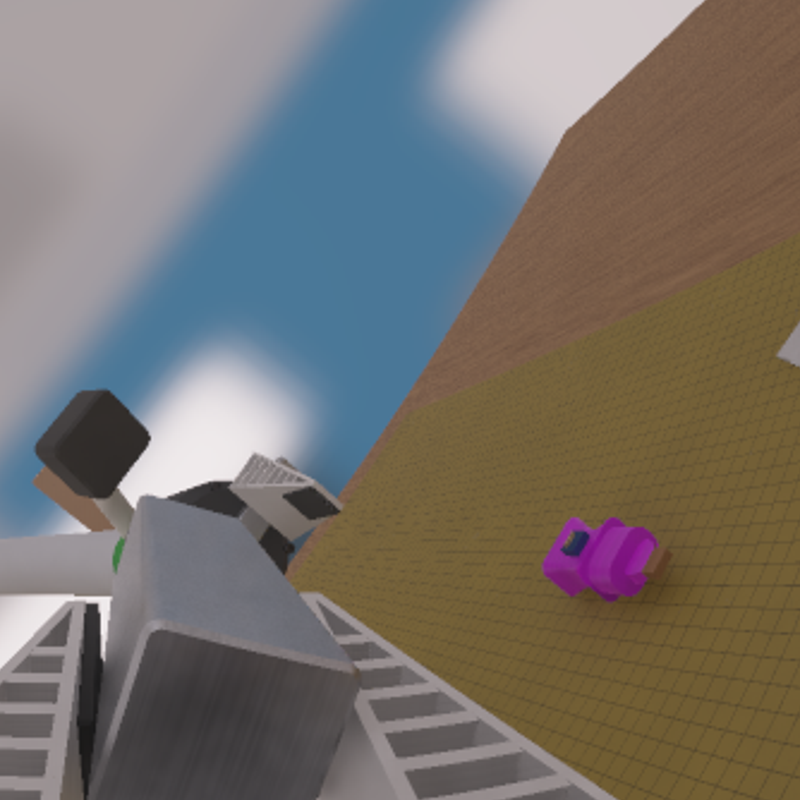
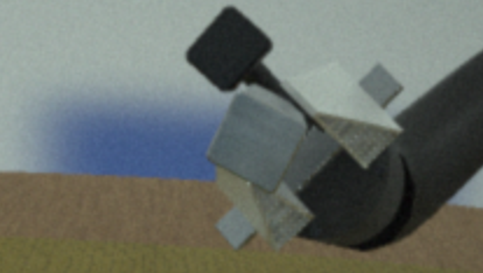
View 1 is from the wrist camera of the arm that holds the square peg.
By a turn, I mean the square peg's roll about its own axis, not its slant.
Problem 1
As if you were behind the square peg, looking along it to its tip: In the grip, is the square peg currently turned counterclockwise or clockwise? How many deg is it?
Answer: Clockwise, 17°
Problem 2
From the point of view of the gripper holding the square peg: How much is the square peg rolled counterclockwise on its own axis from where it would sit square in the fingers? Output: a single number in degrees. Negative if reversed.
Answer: -17
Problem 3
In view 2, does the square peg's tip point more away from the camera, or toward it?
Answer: Toward
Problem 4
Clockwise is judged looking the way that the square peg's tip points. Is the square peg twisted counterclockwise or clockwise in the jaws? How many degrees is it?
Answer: Clockwise, 17°
